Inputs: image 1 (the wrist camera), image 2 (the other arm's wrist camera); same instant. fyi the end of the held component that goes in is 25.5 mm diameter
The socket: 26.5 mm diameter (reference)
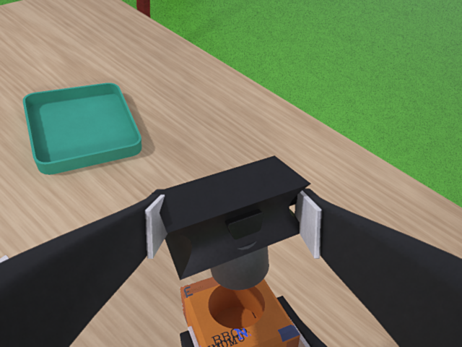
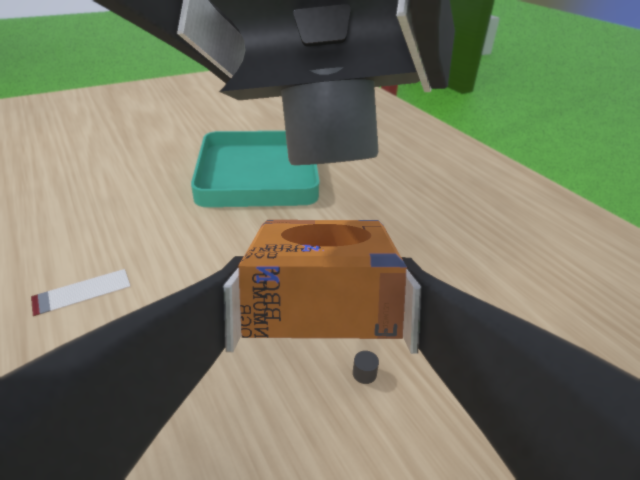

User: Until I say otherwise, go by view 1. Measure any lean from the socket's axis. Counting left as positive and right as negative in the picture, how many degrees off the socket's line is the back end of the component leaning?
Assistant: 6.2°
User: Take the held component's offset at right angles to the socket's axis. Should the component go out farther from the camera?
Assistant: No
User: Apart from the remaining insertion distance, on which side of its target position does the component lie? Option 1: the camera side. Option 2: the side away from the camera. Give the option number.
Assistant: 2
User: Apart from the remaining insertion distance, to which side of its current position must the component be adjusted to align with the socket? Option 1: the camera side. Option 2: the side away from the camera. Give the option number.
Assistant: 1
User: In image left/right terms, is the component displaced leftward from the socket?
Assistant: No
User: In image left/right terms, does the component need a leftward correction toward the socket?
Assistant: Yes
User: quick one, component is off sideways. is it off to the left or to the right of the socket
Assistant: to the right
